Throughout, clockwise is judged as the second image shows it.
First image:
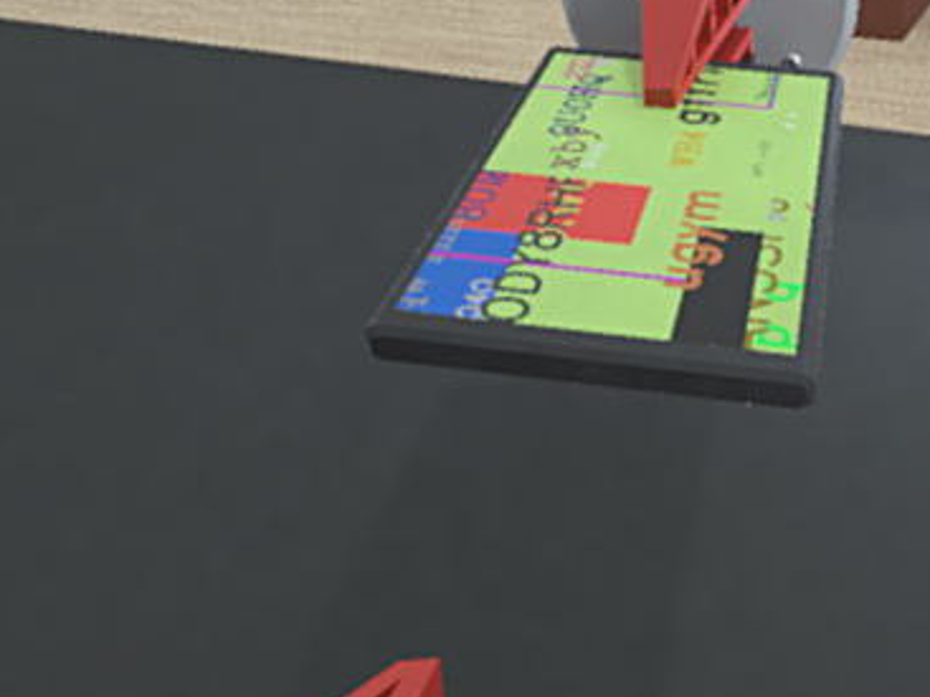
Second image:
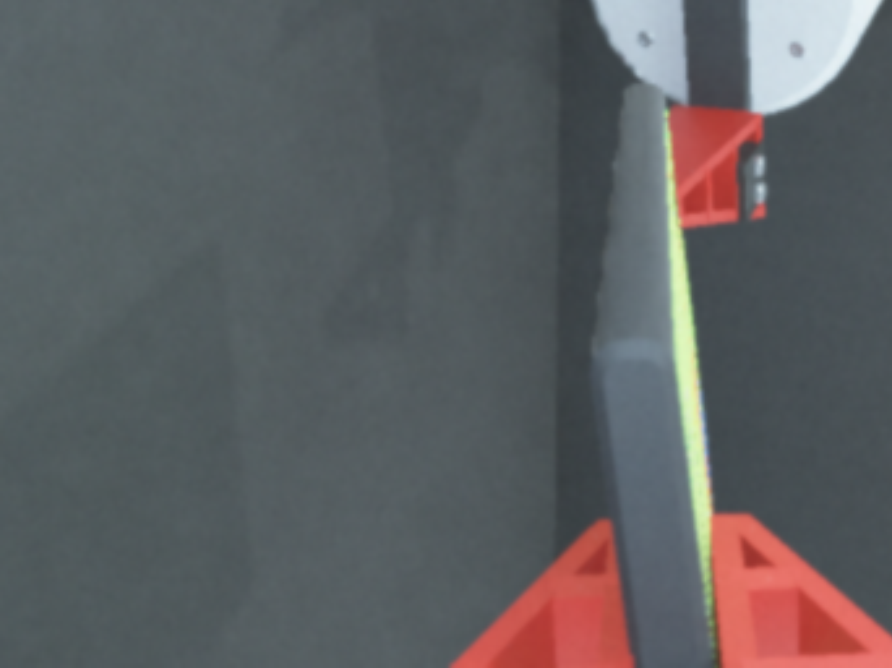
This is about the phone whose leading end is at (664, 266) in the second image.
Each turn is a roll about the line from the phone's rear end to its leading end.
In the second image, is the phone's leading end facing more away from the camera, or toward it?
away

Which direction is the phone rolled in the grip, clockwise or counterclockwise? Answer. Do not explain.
counterclockwise

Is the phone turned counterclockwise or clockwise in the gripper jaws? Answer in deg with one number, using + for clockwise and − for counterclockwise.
-5
